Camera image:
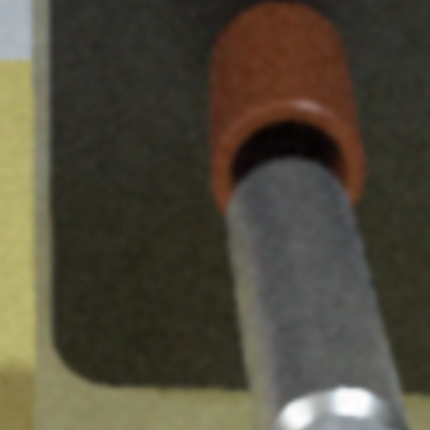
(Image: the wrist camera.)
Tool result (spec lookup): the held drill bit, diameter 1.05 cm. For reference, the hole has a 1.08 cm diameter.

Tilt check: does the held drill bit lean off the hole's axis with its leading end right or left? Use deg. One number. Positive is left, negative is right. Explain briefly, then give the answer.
Leading end at (287, 212)
30 mm back along its center line: (321, 379)
If it were straight, that would be at (302, 379)
The difference has a component of 18.7 px right
At about 13.89 px/mm, that's 18.7 / 13.89 = 1.3 mm
Its tail end leans asin(1.3 / 30) = 2° that way, so its leading end points left
Answer: +2
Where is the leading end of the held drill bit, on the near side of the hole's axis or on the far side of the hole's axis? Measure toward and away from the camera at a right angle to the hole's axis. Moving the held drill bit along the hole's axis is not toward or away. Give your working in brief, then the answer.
Leading end at (287, 212), hole at (288, 175)
Gap along the axis ≈ 12.0 mm
Pushed straight in, it lands at (282, 158)
Its miss has a component of 17.5 px to the near side
Scale that way ≈ 10.36 px/mm
Offset = 17.5 / 10.36 = 1.7 mm
Answer: near side
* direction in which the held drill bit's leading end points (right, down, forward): [0.02, -0.53, 0.85]
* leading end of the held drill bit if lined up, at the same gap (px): (293, 230)
